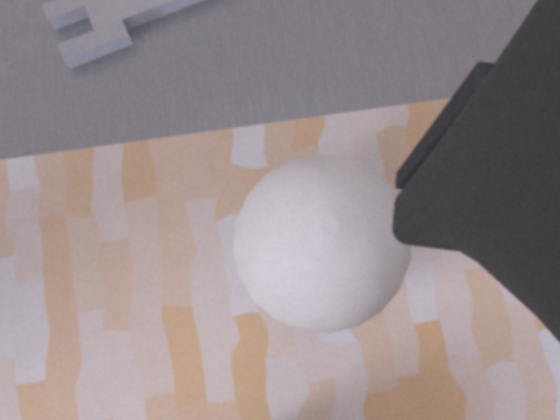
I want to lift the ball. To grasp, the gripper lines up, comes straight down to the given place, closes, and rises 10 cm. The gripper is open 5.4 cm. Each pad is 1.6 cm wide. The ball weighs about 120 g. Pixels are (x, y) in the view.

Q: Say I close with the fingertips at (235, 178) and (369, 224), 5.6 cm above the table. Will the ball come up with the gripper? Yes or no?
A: No
